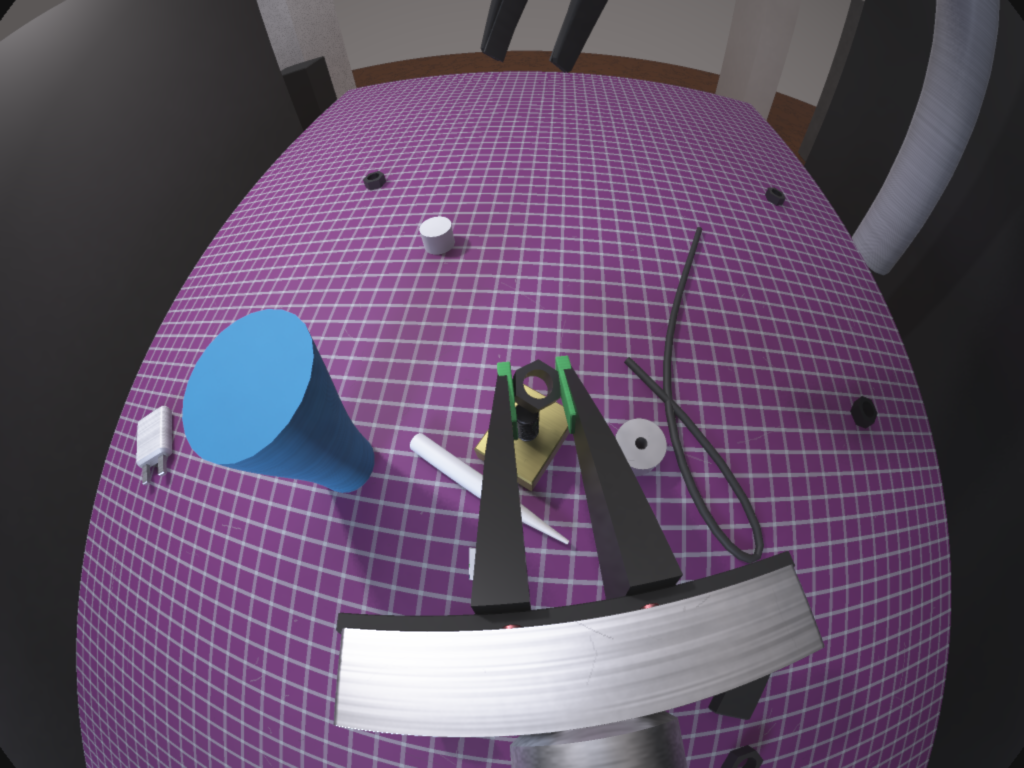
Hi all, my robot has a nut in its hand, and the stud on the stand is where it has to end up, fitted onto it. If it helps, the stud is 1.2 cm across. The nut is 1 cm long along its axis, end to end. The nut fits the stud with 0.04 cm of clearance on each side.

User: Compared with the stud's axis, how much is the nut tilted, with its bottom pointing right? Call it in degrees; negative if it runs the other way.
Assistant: -11.1
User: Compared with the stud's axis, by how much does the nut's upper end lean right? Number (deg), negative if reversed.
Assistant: 11.1
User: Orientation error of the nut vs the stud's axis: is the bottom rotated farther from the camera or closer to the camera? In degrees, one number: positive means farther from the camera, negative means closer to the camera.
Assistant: 11.7
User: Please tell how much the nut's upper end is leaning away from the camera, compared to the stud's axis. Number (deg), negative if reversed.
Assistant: -11.7
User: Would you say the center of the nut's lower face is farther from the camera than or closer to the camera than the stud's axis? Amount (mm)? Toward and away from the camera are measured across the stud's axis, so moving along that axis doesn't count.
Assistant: 8.6 mm farther
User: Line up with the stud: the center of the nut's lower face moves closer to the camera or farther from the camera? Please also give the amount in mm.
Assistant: 8.6 mm closer
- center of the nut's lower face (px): (533, 389)
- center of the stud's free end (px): (526, 411)
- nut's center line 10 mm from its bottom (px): (538, 383)
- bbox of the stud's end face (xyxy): [514, 400, 539, 423]
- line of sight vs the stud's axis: 23.8 degrees
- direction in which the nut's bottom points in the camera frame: [-0.15, 0.27, 0.95]
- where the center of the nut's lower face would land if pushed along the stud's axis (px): (533, 394)
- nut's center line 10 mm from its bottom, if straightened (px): (533, 379)
